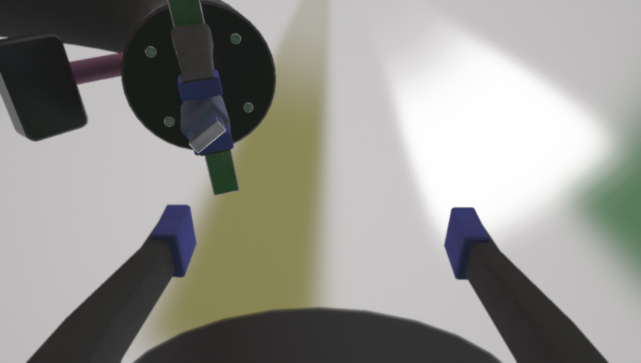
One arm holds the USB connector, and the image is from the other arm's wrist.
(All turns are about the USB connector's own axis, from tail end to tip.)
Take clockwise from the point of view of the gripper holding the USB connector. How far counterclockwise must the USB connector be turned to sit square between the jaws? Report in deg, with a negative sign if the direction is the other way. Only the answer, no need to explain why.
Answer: 30
